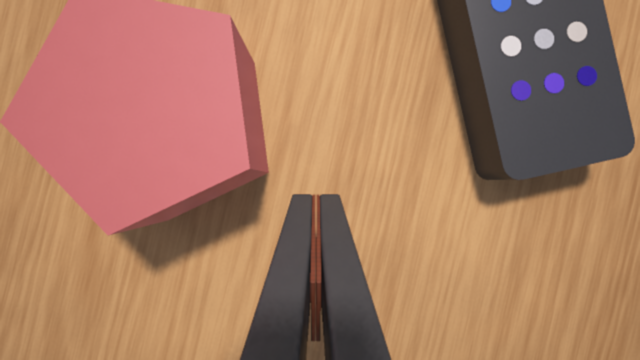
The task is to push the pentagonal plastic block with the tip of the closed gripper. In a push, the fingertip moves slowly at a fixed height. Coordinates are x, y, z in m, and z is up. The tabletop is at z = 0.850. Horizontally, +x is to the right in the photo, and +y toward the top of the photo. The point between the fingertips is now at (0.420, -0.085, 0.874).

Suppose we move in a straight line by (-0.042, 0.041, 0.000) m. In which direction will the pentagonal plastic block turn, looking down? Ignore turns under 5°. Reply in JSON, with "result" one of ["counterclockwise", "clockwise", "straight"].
{"result": "counterclockwise"}
